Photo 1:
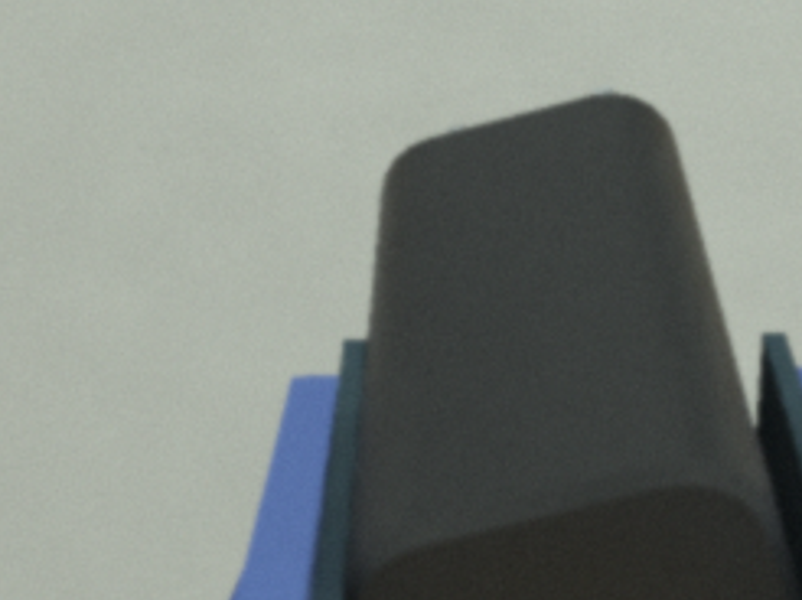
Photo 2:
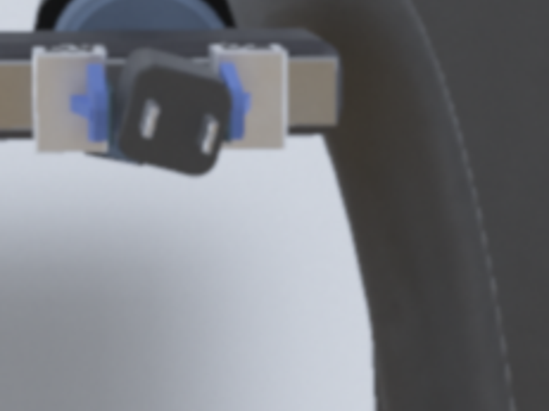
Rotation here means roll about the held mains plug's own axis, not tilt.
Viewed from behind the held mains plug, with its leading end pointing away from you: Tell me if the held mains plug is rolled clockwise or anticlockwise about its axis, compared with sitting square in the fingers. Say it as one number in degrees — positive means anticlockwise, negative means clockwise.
16
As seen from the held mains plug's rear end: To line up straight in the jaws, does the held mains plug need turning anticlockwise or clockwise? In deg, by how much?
16° clockwise
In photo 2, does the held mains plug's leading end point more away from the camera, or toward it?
toward
